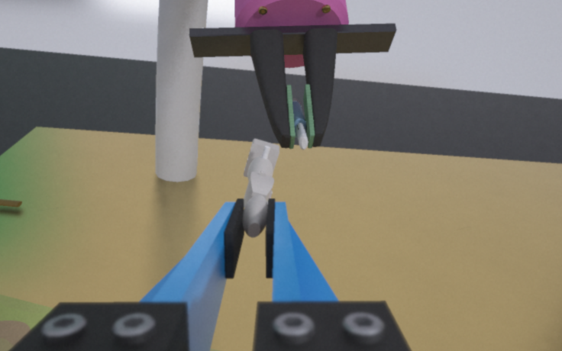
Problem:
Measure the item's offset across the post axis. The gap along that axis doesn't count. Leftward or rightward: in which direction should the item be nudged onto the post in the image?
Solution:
Rightward
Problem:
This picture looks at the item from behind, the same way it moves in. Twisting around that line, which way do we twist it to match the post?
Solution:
Counterclockwise.
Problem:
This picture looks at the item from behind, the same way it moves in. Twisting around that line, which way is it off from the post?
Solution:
Clockwise.
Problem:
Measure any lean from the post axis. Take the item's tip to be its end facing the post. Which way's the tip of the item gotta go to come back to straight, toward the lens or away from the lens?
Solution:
Toward
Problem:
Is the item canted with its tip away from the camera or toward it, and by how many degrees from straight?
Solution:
Tip away from the camera, 9°
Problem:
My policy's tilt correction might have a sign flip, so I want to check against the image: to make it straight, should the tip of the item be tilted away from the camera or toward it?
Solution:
The tip should be tilted toward the camera.
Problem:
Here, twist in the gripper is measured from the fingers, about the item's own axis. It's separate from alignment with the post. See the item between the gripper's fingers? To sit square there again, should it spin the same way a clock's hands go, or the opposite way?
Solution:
It should spin the opposite way to a clock's hands, by 17°.
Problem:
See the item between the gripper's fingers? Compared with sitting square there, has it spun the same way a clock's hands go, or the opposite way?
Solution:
It has spun the same way as a clock's hands, by 17°.
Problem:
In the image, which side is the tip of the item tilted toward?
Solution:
Right
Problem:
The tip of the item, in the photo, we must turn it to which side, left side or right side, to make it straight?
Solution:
left
